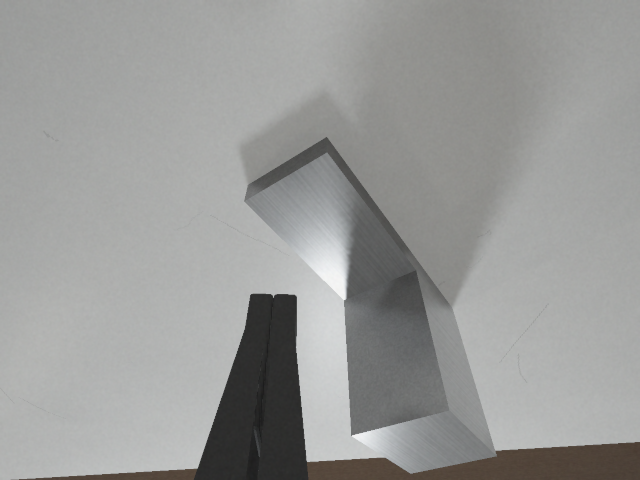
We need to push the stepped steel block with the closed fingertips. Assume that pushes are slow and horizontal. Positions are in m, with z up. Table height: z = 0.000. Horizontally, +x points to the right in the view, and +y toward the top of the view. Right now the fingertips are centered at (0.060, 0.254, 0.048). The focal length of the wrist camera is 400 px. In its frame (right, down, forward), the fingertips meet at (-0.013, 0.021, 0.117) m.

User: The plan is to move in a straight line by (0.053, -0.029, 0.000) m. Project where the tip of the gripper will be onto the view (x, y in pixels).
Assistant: (437, 363)

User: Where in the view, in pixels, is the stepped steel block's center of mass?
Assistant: (399, 338)

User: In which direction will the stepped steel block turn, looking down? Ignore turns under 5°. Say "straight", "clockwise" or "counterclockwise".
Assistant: clockwise
